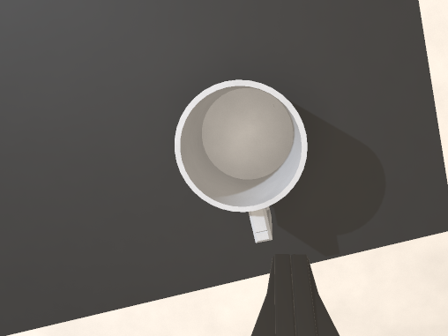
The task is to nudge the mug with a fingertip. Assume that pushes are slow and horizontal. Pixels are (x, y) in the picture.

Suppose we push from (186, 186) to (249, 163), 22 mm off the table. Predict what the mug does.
It slides, and turns counterclockwise by about 15° (seen from above).
